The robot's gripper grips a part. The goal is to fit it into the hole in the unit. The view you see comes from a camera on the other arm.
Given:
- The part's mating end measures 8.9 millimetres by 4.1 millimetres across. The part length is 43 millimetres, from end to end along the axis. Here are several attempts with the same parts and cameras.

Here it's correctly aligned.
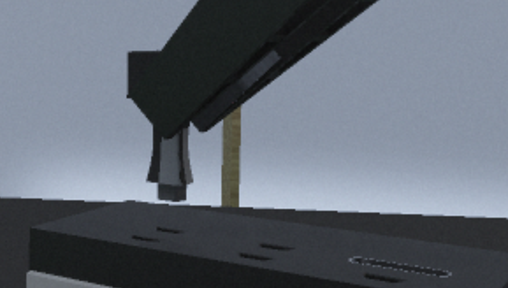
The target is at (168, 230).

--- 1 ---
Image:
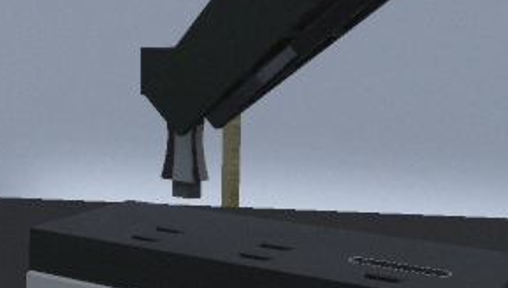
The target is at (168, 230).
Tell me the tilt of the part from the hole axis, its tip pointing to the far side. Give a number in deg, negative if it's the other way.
0

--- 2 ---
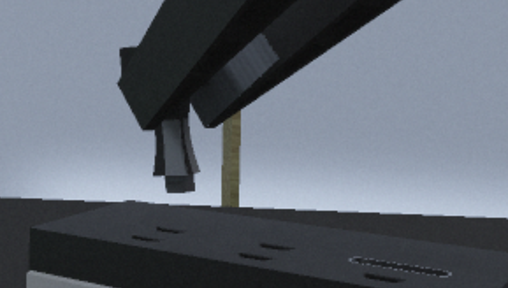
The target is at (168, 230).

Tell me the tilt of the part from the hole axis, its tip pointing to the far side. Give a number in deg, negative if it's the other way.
-3

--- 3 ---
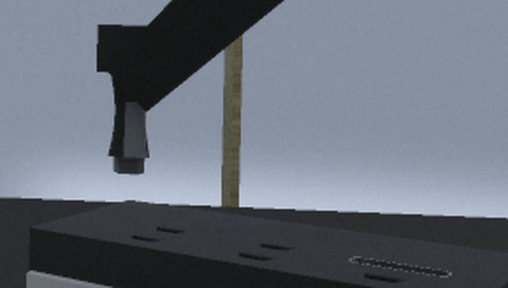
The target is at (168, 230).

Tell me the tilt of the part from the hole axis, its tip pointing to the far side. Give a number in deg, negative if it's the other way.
-1

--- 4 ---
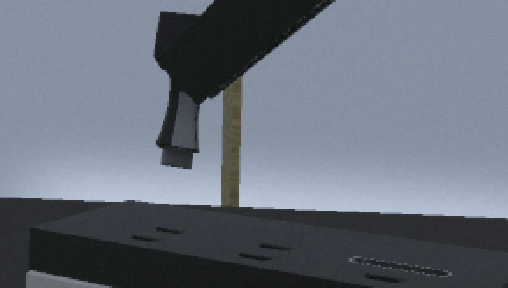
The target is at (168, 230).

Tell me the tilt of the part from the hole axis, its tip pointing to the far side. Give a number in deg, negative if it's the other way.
-15

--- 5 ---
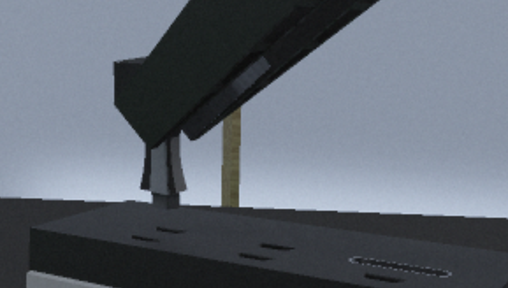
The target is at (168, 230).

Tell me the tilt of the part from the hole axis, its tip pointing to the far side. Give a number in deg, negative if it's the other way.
5

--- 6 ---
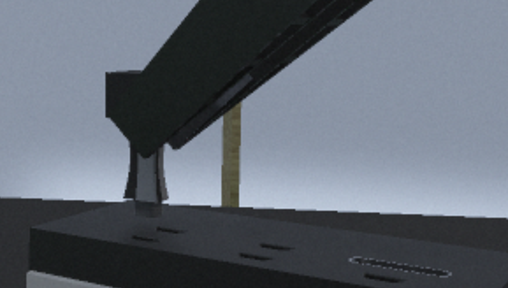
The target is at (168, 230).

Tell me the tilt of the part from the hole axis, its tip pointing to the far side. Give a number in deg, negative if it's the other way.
0
